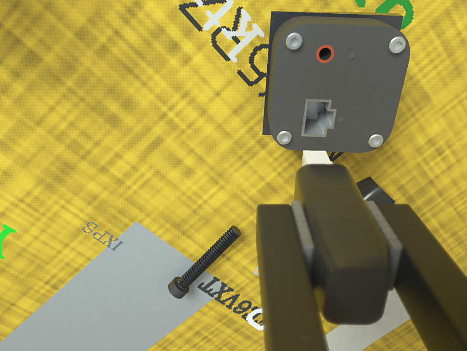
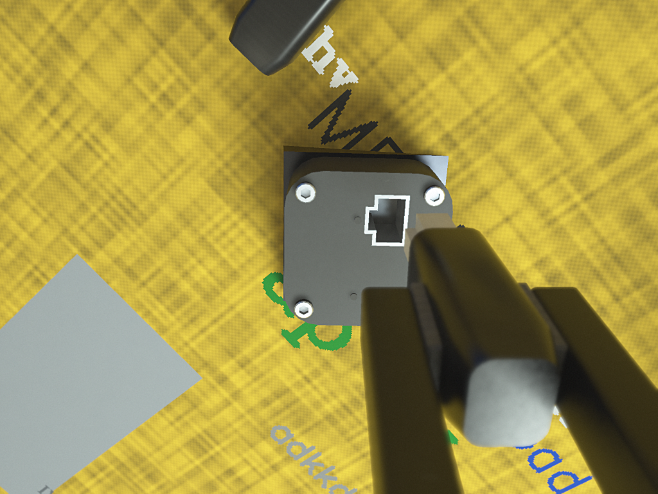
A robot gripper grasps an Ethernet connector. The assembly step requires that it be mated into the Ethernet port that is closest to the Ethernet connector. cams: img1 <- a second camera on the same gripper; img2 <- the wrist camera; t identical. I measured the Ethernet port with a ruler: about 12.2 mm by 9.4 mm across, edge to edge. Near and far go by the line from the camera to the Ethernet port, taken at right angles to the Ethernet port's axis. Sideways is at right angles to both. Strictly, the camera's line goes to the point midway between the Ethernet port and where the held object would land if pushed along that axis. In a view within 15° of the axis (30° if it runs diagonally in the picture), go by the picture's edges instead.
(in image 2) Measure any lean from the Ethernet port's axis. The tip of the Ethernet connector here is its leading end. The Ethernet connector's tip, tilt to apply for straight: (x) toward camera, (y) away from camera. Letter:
y
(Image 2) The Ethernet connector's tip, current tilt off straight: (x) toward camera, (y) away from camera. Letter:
x
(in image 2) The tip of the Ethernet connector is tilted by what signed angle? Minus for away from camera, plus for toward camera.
+2.5°
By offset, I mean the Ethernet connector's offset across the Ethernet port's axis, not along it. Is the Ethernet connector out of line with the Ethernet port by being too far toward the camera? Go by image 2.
Yes
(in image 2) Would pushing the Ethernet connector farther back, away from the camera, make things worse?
No
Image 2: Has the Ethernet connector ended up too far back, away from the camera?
No
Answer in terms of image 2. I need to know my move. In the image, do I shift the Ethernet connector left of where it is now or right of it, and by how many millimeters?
Left of it, 6.8 mm
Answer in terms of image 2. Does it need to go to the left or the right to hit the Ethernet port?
left
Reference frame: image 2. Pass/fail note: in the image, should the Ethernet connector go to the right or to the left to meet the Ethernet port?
To the left
